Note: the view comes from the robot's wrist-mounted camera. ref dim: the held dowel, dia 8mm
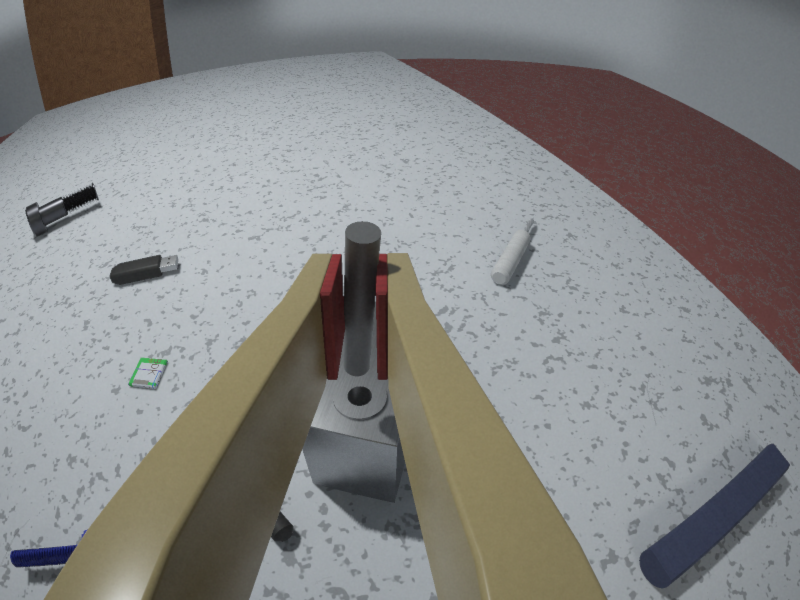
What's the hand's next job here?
Tilt the held dowel's back end 4 deg left and 6 deg away from the camera, pivoting on its leading end. Shift the held dowel 3 mm away from the camera. Then guide it straight in.

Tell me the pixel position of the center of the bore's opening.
(359, 395)

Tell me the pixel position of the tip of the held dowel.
(356, 365)

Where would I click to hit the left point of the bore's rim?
(347, 396)

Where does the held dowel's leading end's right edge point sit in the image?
(369, 365)

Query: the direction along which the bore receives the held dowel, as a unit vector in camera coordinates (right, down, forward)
[-0.03, 0.75, 0.66]

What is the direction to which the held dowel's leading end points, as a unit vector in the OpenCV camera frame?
[-0.10, 0.68, 0.73]

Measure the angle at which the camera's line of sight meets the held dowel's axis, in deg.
34 deg

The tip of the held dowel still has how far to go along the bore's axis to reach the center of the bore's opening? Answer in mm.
19 mm

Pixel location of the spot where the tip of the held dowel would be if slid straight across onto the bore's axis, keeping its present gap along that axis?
(357, 359)

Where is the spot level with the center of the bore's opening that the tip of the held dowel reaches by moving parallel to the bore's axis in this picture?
(359, 402)
